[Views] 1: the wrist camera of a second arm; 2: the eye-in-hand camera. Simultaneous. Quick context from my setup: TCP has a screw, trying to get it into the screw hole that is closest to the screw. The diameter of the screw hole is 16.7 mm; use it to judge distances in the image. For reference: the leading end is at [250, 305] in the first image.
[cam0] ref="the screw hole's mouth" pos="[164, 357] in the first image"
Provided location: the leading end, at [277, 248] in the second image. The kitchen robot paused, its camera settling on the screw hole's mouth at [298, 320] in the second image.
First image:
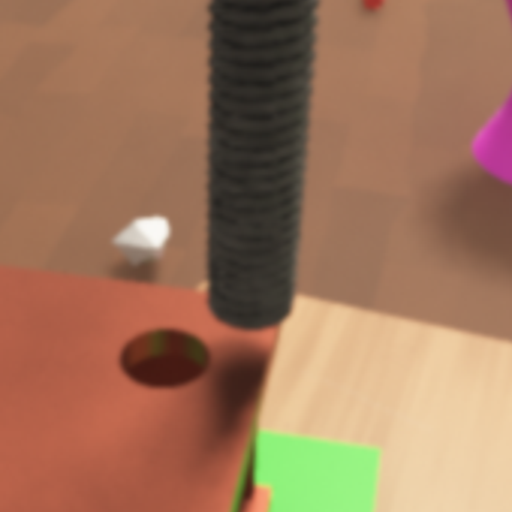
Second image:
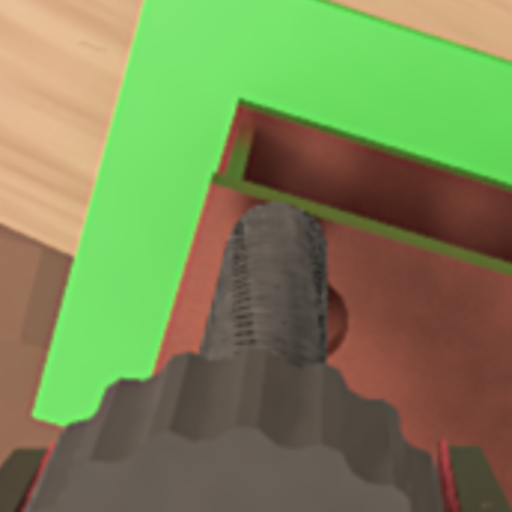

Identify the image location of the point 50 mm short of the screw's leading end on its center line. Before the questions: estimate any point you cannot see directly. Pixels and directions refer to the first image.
[262, 30]
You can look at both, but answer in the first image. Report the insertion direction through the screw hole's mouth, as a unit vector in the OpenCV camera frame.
[0.02, 0.75, 0.67]
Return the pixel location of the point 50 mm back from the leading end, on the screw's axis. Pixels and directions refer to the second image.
[259, 394]
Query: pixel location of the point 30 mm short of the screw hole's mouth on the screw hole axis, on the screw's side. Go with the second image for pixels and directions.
[292, 405]
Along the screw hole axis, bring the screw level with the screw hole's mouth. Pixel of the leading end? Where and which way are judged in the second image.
[279, 231]
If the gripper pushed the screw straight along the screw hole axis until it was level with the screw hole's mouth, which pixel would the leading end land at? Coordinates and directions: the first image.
[249, 341]
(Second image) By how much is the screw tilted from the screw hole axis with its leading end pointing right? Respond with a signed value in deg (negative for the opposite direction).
0
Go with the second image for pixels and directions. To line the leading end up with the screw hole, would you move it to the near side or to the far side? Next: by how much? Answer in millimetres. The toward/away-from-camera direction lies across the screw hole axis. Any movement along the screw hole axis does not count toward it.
Far side, 15.5 mm
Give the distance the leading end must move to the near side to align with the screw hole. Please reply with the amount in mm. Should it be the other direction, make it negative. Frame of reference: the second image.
-15.5
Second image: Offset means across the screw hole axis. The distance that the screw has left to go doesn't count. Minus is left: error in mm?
-4.6 mm
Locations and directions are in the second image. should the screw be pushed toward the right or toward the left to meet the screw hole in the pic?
toward the right
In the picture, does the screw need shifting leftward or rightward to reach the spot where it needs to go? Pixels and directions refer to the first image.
It needs shifting leftward.
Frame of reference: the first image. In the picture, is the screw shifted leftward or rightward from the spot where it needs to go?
It's shifted rightward.
